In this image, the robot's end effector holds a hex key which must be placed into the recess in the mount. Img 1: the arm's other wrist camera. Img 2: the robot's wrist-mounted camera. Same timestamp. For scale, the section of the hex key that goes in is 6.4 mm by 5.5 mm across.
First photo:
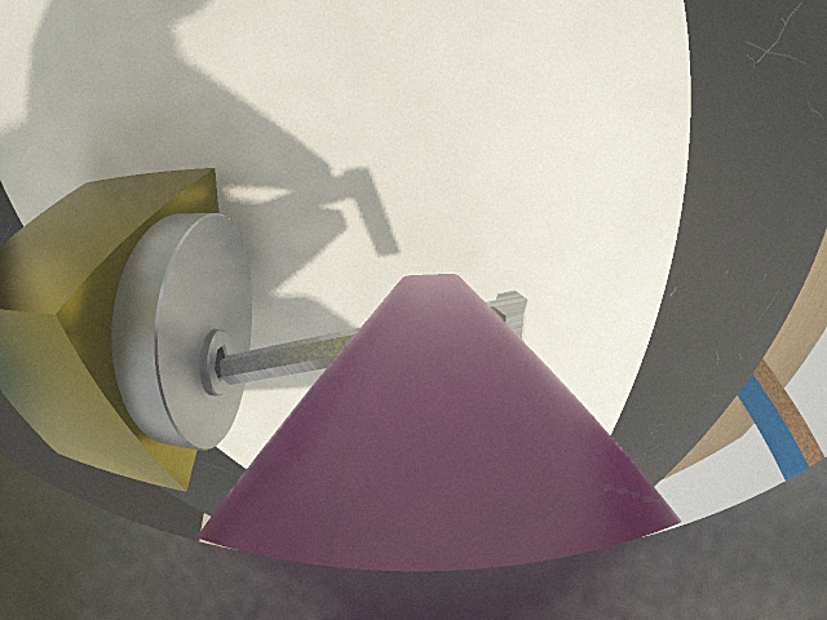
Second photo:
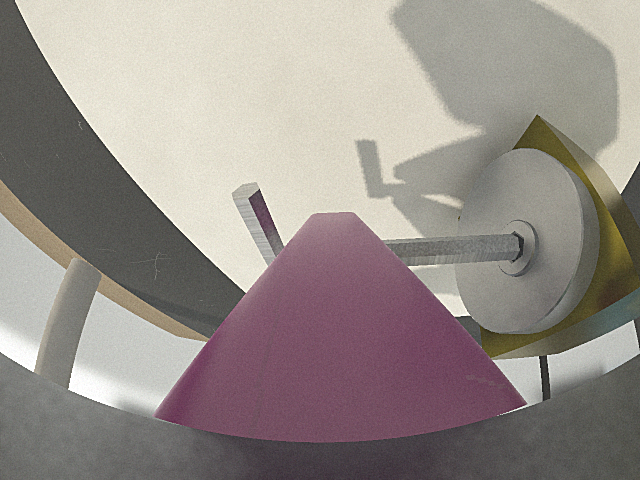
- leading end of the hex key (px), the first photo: [226, 370]
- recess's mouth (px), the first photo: [221, 363]
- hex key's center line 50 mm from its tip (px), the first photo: [462, 324]
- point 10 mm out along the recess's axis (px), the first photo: [264, 366]
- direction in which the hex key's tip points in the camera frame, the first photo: [-0.98, 0.20, 0.08]
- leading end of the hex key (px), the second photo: [514, 246]
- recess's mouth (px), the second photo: [513, 247]
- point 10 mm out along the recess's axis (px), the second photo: [485, 239]
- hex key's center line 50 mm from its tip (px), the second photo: [311, 257]
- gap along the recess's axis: 1.1 mm
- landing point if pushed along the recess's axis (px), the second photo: [517, 247]
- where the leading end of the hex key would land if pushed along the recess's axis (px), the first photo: [222, 370]

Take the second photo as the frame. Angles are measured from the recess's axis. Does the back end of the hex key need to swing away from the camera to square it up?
No

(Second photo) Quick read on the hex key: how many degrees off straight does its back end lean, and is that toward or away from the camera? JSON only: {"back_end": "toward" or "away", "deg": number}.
{"back_end": "away", "deg": 15}

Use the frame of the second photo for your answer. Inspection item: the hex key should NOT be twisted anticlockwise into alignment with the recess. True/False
True

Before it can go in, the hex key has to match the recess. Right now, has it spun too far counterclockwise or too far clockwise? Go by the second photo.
counterclockwise

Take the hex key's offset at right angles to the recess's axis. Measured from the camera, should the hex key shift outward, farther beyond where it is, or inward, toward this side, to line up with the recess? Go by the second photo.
Outward

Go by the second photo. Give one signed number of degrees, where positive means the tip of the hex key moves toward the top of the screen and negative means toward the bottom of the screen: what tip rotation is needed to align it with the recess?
-15

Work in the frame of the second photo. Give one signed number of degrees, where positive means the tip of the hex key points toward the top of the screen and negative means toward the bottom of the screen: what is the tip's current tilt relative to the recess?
15
